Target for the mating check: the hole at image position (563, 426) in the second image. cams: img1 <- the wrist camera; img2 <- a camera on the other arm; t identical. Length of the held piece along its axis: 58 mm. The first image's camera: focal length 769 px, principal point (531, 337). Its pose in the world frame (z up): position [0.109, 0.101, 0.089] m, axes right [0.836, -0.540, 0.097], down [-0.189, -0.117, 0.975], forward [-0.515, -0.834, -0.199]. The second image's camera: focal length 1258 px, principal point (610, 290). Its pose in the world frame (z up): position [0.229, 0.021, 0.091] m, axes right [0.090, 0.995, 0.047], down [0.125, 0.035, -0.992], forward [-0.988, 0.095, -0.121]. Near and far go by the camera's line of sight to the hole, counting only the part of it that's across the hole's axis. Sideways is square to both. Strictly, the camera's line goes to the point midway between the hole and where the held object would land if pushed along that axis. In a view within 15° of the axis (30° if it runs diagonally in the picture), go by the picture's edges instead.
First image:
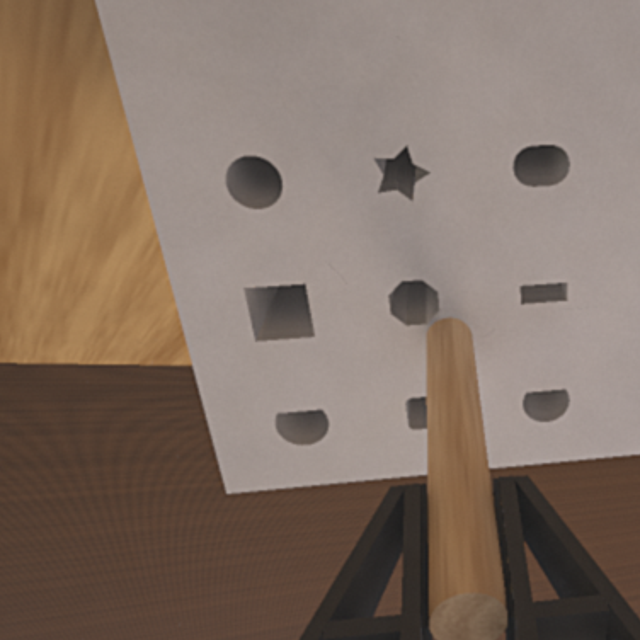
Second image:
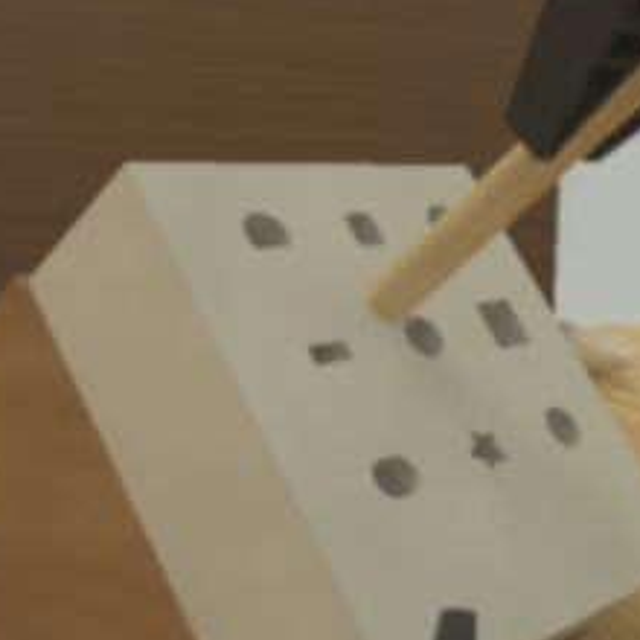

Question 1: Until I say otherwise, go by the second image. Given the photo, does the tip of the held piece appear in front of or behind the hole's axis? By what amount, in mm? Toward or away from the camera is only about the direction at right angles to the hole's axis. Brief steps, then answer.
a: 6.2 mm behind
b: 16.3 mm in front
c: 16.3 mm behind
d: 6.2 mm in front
The second image: tip at (384, 303), hole at (563, 426)
The first image: tip at (449, 338), hole at (254, 182)
Let g be the gap along the axis, d the offset away from the second image's camera, and s the offset downward in the second image
s ≈ -33.6 mm
In the second image it looks -10.8 mm out along the axis: 0.83 g + 0.56 d + 0.05 s = -10.8
In the first image it looks 3.4 mm out along the axis: 0.34 g + 0.8 d - 0.49 s = 3.4
Solving: g = 0.0 mm, d = -16.3 mm
Final answer: b

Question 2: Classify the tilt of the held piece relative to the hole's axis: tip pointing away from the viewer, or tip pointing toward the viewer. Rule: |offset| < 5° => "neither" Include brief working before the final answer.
If it were straight, the held piece would be seen about 53° from end-on
It's seen about 53° from end-on
Its rear end leans 53 - 53 = 0°
Final answer: neither
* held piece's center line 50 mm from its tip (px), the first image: (464, 559)
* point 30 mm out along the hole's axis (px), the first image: (199, 261)
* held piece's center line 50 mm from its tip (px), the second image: (602, 102)
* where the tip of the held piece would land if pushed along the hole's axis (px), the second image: (383, 304)
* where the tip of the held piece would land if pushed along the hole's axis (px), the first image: (449, 337)
